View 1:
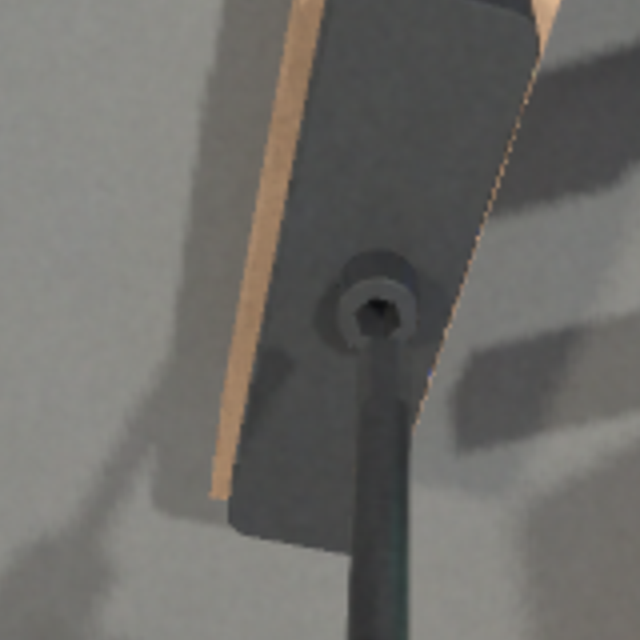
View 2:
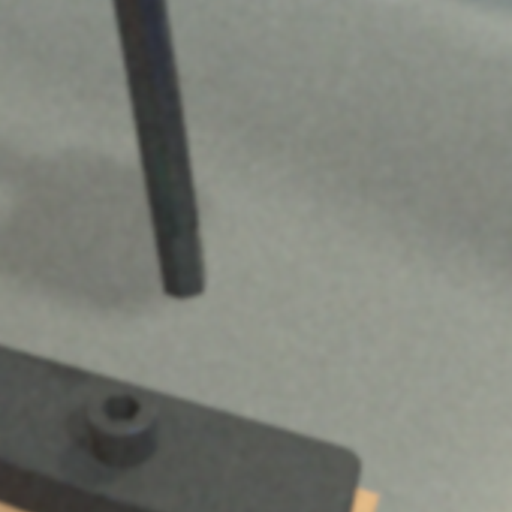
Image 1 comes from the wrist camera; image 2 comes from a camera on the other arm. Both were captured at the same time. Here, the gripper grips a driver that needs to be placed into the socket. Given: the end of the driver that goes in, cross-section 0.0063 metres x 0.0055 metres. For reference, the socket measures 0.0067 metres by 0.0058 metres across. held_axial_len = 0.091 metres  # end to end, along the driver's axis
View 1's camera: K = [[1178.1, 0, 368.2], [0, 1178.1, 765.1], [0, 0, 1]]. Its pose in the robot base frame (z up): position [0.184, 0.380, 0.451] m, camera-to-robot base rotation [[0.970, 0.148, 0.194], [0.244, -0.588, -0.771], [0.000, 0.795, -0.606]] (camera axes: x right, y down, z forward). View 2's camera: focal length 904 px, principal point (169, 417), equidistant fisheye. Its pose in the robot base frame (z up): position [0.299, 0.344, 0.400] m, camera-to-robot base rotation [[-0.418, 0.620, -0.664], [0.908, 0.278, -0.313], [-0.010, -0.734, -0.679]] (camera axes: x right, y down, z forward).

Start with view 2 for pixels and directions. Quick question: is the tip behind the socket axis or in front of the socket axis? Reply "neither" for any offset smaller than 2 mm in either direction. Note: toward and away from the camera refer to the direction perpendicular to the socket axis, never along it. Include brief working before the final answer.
View 2: tip at (186, 289), socket at (120, 407)
View 1: tip at (384, 354), socket at (378, 318)
Let g be the gap along the axis, d the offset away from view 2's camera, and s the offset to the right in view 2
s ≈ 10.0 mm
In view 2 it looks 15.6 mm out along the axis: 0.74 g + 0.67 d - 0.03 s = 15.6
In view 1 it looks 0.7 mm across the axis (right is positive): -0.98 d - 0.2 s = 0.7
Solving: g = 24.0 mm, d = -2.8 mm
Answer: in front
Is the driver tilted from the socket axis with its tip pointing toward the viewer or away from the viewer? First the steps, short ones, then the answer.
If it were straight, the driver would be seen about 55° from end-on
It's seen about 58° from end-on
Its rear end leans 58 - 55 = 3° away from the viewer, so its tip points toward the viewer
Answer: toward
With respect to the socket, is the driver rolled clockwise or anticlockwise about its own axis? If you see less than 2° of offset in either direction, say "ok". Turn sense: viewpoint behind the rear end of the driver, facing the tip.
anticlockwise
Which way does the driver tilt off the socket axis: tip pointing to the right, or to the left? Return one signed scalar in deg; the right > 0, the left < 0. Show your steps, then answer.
Tip at (186, 289)
30 mm back along its center line: (153, 84)
If it were straight, that would be at (186, 85)
The difference has a component of 32.3 px to the left
At about 8.33 px/mm, that's 32.3 / 8.33 = 3.9 mm
Its rear end leans asin(3.9 / 30) = 7° that way, so its tip points to the right
Answer: 7
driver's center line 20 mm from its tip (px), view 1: (381, 483)
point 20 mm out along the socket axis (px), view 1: (378, 408)
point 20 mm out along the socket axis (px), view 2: (114, 303)
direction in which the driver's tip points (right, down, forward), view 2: [0.14, 0.76, 0.64]
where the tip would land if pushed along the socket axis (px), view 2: (185, 418)
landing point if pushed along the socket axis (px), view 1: (383, 245)
